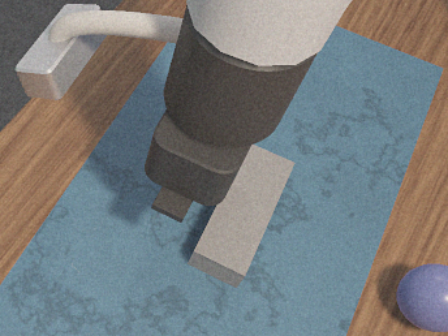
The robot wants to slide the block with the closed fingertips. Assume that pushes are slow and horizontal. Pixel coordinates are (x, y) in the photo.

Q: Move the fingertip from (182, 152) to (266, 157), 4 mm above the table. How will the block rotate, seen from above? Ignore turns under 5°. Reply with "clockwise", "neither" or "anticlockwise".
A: clockwise
